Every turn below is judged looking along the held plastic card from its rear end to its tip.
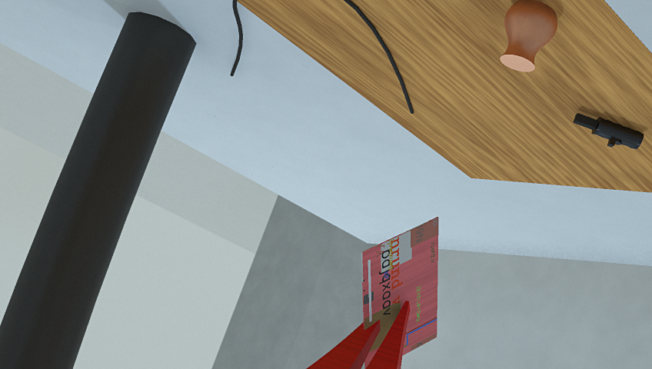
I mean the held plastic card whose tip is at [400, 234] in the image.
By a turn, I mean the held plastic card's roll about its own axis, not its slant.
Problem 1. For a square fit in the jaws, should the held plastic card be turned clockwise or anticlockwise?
Clockwise
